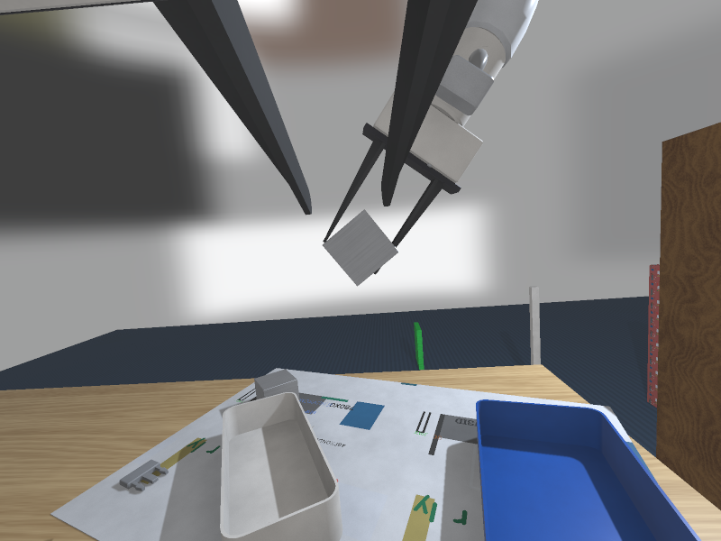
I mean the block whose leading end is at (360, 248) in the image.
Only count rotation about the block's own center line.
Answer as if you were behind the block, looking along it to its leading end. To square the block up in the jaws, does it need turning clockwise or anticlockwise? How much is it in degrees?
Clockwise, 17.8 degrees
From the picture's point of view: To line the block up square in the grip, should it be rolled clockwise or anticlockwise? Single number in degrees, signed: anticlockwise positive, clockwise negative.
17.8
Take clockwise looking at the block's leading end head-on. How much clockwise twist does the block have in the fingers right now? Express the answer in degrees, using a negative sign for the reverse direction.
17.8
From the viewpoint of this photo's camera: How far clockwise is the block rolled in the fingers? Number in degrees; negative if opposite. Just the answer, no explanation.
17.8
